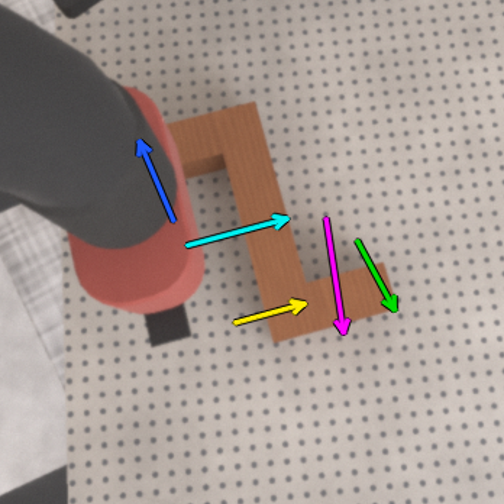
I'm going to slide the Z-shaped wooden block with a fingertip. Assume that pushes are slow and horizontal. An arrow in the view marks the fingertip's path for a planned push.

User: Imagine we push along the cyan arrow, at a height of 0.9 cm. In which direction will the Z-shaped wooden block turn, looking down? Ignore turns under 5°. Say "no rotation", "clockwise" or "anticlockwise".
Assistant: no rotation
